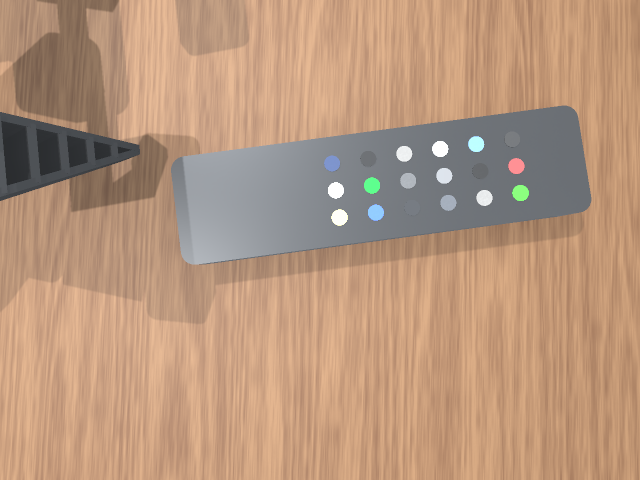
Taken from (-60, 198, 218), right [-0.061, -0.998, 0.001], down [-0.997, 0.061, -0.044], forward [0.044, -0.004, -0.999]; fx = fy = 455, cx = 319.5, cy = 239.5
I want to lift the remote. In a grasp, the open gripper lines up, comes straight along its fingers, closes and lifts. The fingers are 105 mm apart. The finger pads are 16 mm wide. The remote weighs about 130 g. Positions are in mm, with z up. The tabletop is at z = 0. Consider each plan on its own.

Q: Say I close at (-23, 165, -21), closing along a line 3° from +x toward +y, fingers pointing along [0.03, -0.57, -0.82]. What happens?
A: A finger hits the table on the way in.

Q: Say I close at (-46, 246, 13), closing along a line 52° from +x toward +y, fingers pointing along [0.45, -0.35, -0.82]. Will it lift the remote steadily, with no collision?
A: No
